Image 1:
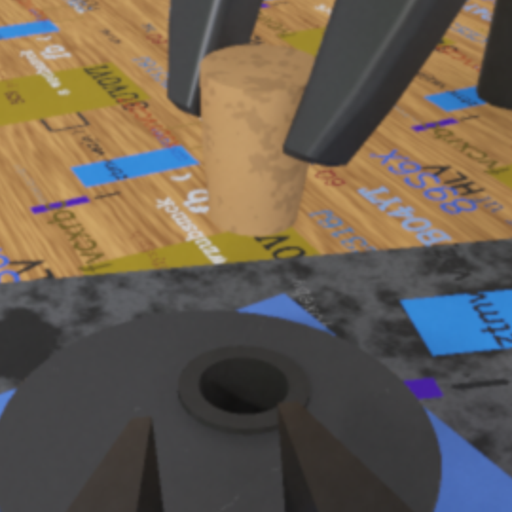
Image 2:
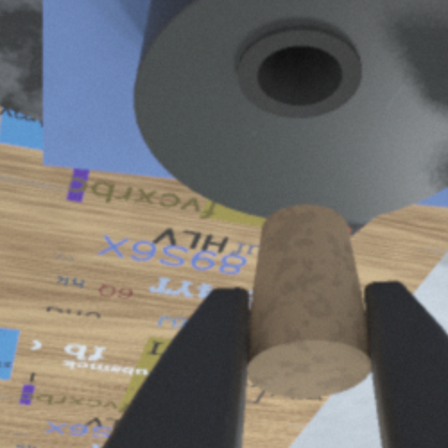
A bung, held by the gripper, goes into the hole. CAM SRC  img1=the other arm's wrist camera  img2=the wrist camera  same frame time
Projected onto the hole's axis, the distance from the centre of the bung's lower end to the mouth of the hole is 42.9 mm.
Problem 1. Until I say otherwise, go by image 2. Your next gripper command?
It's lined up and straight, so push it straight in.
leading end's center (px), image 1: [253, 213]
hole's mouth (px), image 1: [243, 384]
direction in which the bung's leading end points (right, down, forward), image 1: [-0.01, 0.72, 0.69]
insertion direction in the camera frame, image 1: [0.00, 0.72, 0.69]
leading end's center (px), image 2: [304, 230]
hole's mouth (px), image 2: [300, 76]
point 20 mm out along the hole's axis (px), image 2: [301, 141]
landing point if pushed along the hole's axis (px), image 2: [300, 76]
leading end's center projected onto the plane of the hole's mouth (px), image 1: [243, 384]
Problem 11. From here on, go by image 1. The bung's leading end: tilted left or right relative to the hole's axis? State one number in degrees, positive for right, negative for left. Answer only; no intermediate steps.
0
